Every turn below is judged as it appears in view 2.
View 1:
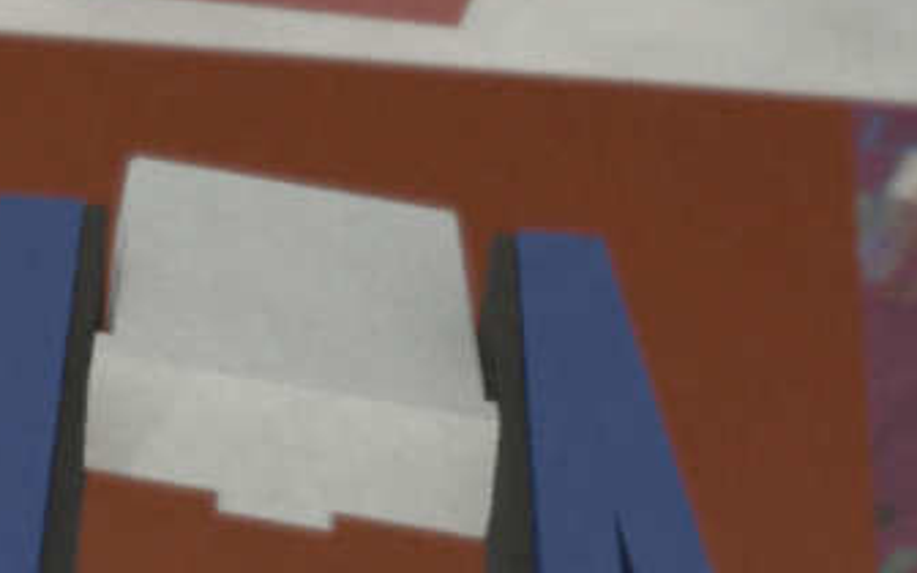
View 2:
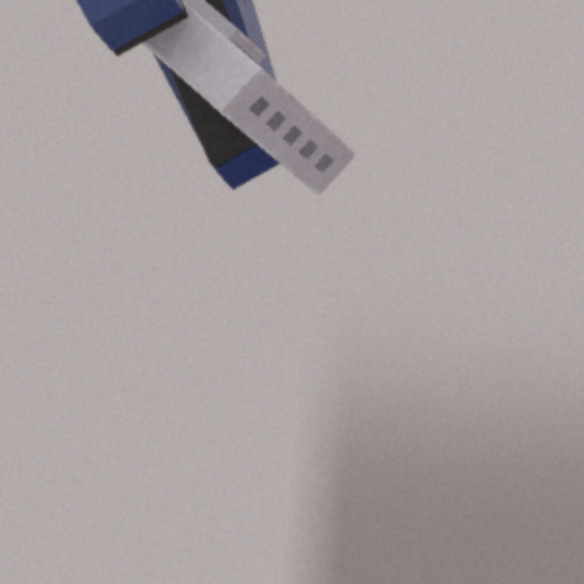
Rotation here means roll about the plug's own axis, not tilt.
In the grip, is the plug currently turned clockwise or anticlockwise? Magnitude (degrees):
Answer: 7° anticlockwise
